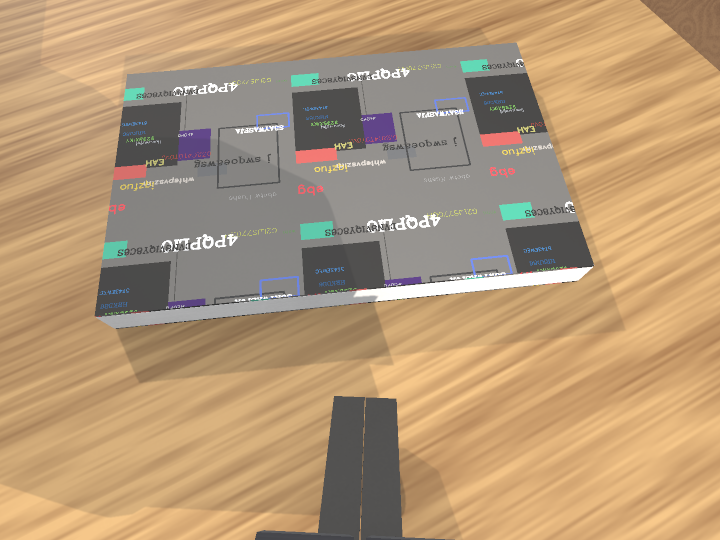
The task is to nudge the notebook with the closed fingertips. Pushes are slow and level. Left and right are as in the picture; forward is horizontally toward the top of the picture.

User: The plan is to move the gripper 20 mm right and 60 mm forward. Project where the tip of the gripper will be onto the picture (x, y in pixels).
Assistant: (425, 219)

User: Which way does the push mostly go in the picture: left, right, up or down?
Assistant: up

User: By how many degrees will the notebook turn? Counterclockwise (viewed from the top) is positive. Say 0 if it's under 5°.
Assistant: 15
